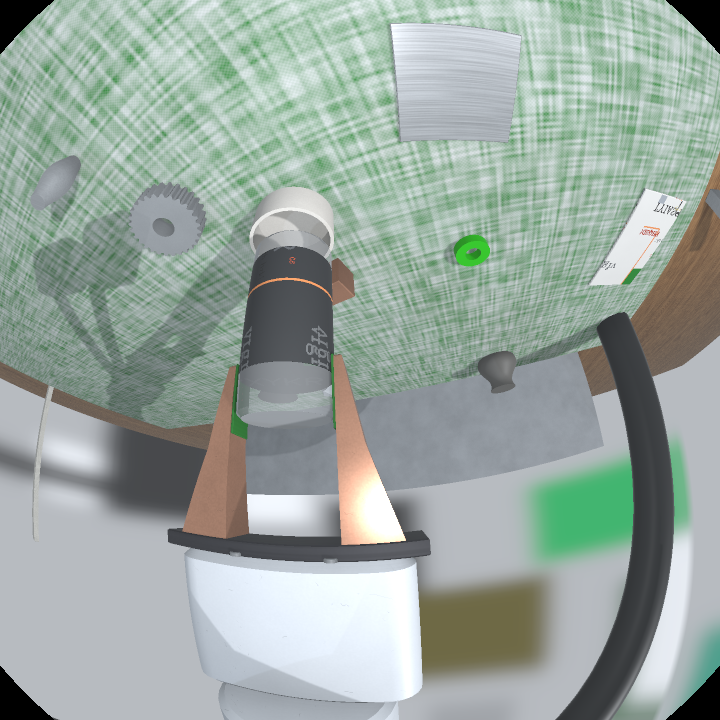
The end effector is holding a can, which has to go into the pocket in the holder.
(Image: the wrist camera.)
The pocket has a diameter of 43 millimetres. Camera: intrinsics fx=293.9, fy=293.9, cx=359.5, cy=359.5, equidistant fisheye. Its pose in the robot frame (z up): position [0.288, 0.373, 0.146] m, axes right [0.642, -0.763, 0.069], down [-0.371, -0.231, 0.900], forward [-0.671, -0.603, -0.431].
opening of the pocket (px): [291, 241]
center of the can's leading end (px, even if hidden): [293, 255]
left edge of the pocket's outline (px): [252, 239]
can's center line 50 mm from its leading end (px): [287, 340]
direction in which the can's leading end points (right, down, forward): [-0.07, -0.92, 0.39]
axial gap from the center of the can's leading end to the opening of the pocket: 11.8 mm
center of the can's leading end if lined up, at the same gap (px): [289, 256]
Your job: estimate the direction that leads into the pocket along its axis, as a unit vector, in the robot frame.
[0.00, 0.00, -1.00]
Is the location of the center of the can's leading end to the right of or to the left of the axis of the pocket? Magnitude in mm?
right, 2.0 mm
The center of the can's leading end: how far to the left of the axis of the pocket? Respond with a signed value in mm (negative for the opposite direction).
-2.0
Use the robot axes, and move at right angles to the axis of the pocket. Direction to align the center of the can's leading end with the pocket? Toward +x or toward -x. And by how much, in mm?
-x, 1.8 mm
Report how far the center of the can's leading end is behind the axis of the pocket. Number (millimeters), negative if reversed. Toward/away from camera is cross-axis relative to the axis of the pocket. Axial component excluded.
-1.1
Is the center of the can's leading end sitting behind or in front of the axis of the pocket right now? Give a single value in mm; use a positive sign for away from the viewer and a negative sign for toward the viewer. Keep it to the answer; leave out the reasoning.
-1.1
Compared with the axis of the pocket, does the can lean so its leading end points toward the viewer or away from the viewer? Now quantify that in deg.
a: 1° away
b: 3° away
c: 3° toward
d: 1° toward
c
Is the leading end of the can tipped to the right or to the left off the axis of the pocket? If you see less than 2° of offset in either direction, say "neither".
neither
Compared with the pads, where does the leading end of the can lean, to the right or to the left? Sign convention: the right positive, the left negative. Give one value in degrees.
0
